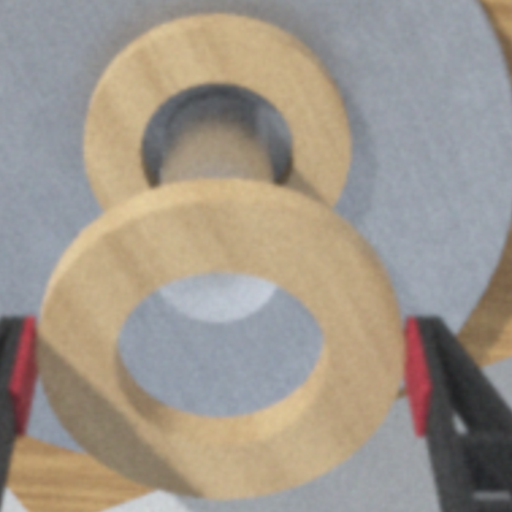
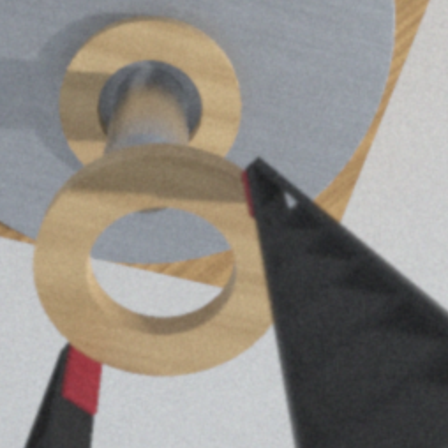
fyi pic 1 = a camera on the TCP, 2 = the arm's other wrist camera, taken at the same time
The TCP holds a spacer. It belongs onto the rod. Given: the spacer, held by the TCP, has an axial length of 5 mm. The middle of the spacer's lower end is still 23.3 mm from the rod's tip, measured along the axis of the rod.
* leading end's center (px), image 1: [220, 336]
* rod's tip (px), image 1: [216, 270]
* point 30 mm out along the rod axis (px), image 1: [216, 409]
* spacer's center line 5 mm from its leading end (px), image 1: [220, 361]
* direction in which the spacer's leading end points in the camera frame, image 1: [0.00, -0.59, 0.81]
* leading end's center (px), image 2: [162, 256]
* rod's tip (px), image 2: [144, 174]
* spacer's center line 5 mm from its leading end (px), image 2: [161, 272]
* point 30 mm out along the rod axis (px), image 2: [136, 256]
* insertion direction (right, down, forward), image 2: [0.01, -0.43, 0.90]
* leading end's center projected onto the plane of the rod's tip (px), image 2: [164, 193]
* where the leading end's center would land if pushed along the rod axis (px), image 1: [220, 234]

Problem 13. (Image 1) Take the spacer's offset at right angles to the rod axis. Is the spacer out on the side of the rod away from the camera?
No

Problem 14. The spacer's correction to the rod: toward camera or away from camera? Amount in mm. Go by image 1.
Away from camera, 5.6 mm.
